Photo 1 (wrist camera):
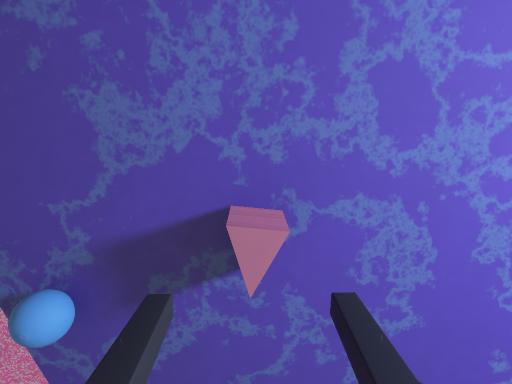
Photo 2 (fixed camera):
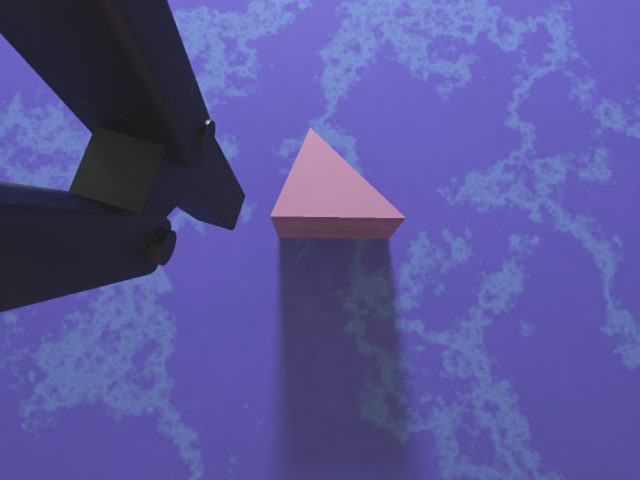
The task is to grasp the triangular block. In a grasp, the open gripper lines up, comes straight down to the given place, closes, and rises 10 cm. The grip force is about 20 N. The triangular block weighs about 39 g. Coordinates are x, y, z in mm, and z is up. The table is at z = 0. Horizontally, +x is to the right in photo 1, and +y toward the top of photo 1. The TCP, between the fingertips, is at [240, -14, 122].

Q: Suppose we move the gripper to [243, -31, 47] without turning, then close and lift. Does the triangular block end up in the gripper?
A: No.

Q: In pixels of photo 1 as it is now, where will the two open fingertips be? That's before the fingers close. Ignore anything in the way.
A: [210, 255] and [300, 254]

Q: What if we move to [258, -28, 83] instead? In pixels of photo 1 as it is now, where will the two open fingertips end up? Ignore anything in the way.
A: [230, 280] and [341, 279]

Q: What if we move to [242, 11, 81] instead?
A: [196, 205] and [314, 205]

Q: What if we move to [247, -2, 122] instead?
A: [190, 273] and [352, 272]

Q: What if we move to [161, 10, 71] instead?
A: [37, 202] and [149, 202]
